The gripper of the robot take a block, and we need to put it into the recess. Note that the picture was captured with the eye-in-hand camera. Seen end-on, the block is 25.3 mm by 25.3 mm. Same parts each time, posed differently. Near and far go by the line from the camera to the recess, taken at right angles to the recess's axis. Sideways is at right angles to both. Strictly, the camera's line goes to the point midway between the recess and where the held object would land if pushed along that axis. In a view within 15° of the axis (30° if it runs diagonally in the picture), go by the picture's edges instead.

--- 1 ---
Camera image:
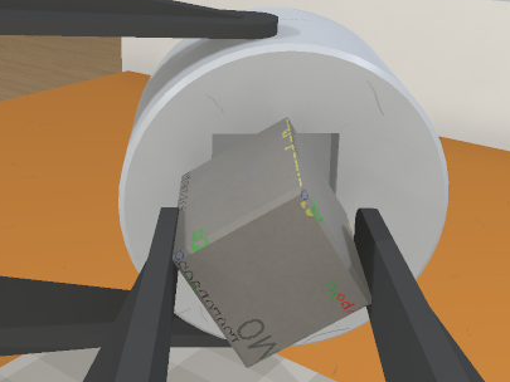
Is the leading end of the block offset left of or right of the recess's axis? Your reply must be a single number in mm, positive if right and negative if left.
-2.0
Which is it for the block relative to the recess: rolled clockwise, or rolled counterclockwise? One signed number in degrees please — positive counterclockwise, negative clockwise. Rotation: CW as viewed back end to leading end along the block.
32
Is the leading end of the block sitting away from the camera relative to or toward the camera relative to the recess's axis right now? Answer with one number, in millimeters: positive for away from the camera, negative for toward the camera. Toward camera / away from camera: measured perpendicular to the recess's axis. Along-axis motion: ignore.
-0.7
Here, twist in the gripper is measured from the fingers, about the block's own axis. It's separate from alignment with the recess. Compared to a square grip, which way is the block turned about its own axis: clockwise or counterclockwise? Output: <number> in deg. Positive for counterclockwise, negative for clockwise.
32
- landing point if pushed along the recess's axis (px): x=264, y=191
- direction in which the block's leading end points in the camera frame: [-0.02, -0.24, 0.97]
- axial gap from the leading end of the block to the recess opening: 0.7 mm

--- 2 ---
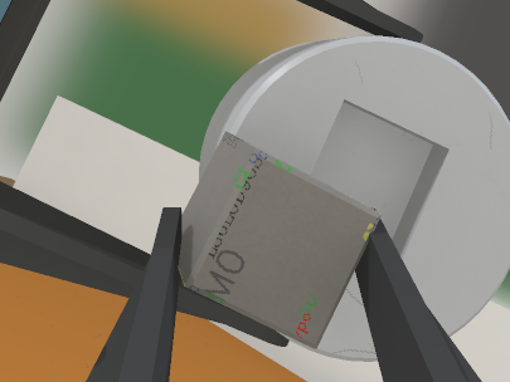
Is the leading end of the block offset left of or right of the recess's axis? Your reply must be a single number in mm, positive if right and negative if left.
-27.4
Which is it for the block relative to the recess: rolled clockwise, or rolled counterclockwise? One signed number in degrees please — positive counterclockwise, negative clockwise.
-3
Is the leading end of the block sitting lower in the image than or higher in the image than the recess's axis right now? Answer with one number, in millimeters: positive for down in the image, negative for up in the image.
5.7
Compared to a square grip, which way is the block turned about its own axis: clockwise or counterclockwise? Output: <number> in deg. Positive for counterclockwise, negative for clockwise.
-27
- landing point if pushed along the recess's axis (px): x=249, y=210
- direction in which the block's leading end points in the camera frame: [-0.18, 0.03, 0.98]
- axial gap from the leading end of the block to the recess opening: 0.6 mm

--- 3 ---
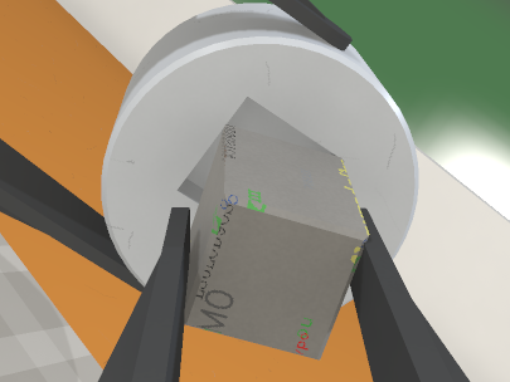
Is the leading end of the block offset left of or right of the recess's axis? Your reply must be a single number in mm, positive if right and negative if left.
0.2
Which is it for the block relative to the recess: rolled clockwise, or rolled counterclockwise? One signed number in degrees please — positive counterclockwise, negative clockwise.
18
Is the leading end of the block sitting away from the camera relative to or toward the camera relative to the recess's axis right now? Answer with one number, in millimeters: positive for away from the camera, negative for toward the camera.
0.4
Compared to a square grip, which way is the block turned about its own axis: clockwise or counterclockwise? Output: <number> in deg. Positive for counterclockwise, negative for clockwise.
-17
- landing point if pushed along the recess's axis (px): x=262, y=177
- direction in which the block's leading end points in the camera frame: [-0.02, -0.24, 0.97]
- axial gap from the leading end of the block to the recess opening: 7.8 mm

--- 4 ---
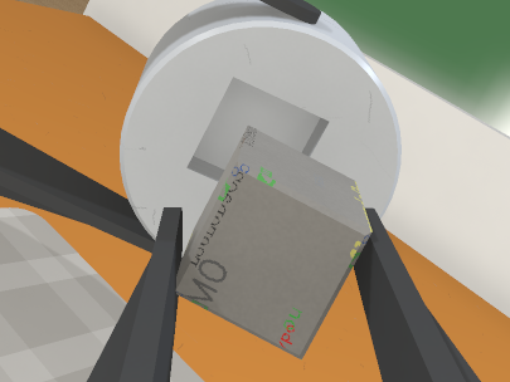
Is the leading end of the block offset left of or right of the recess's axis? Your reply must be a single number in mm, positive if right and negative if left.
2.2
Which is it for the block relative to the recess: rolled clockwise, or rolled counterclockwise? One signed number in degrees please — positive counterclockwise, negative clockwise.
-1
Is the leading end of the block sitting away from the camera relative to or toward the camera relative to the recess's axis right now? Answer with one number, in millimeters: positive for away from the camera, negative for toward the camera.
1.5
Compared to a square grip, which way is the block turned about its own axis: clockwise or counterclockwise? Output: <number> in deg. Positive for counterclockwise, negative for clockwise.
-26
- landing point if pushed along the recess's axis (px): x=267, y=149
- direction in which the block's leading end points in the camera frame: [0.06, -0.07, 1.00]
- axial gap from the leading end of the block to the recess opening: 29.8 mm

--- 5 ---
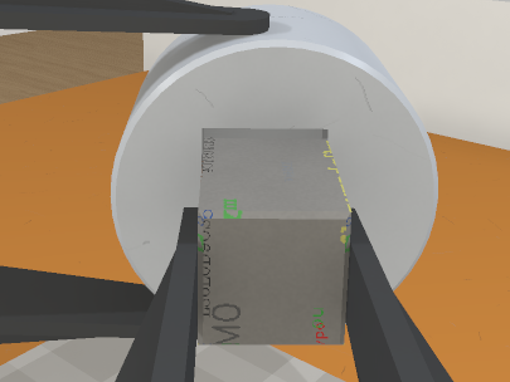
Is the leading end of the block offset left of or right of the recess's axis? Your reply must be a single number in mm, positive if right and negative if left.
0.0
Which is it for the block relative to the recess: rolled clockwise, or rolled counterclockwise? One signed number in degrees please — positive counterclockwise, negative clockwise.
0
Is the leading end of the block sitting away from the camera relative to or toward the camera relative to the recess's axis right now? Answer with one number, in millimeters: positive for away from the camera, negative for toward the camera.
0.0
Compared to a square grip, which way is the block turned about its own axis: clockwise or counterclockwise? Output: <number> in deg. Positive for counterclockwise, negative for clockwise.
0
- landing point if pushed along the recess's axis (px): x=263, y=186
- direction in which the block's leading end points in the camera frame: [-0.02, -0.24, 0.97]
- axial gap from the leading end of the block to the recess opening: 2.9 mm

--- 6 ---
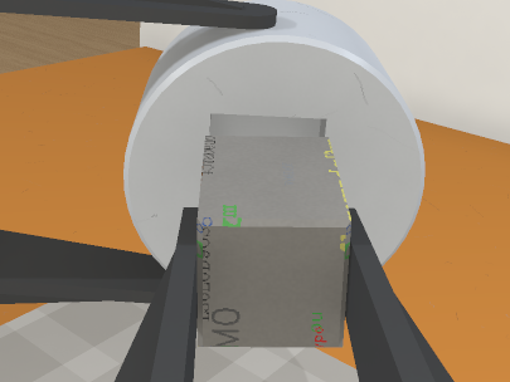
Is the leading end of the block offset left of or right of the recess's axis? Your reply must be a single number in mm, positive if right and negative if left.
-0.3
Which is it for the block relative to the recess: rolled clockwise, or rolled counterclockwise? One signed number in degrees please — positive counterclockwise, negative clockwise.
2
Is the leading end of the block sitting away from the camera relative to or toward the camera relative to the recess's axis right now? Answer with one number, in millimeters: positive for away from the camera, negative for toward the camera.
-3.5
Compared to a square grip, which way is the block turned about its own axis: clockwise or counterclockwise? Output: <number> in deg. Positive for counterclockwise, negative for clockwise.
0
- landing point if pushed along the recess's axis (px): x=262, y=155
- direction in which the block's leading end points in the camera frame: [-0.01, -0.29, 0.96]
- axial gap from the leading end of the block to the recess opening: 16.8 mm

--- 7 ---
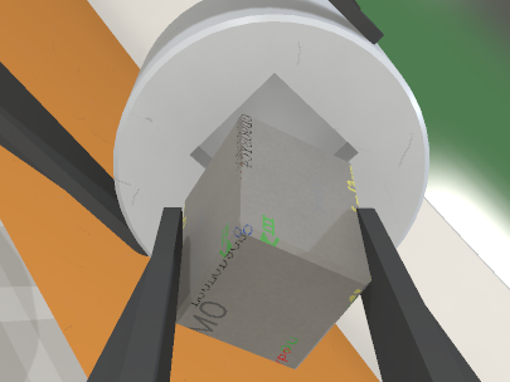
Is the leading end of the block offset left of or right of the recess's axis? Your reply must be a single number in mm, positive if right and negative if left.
-2.4
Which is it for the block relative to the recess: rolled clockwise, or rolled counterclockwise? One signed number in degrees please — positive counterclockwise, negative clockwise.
16
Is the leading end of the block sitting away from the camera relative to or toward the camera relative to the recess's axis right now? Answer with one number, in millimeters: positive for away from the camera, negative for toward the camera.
1.1
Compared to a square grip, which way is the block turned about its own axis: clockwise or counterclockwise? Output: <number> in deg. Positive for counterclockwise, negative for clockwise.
-28
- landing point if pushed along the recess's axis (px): x=264, y=159
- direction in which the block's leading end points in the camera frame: [0.00, -0.46, 0.89]
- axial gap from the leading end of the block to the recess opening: 10.3 mm

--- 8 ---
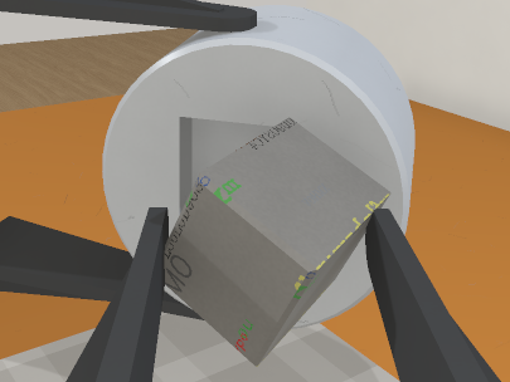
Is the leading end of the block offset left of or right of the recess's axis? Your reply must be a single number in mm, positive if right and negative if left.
16.9
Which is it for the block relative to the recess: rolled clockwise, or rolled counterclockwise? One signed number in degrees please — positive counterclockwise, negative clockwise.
-25
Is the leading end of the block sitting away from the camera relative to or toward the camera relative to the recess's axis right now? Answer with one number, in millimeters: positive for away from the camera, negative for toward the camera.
-8.7
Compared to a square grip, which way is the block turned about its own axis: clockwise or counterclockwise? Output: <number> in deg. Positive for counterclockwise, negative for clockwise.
-25
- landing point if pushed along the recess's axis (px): x=319, y=182
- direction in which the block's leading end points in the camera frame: [0.52, -0.21, 0.83]
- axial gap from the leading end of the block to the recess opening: 7.5 mm
